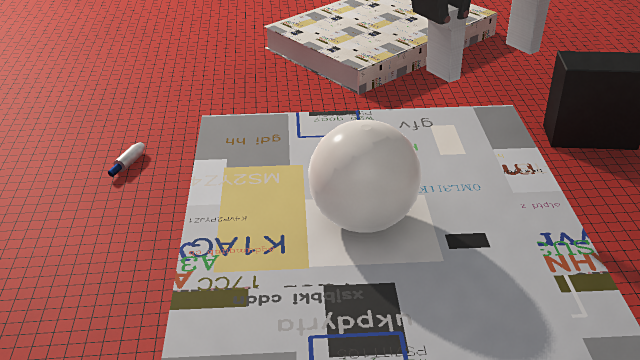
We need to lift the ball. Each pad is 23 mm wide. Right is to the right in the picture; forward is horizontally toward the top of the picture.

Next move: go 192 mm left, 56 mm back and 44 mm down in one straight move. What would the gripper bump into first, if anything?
Nothing
